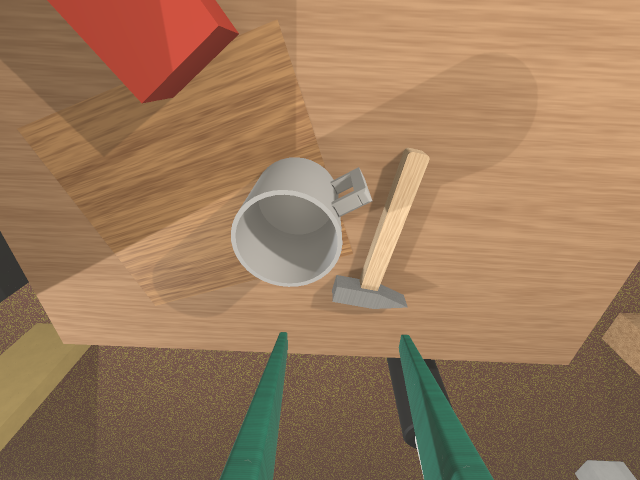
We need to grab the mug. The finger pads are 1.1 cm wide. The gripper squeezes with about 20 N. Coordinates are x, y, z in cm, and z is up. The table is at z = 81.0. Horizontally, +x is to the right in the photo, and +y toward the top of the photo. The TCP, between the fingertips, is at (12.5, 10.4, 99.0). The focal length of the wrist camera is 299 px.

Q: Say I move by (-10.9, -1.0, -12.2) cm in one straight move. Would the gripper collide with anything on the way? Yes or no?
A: Yes
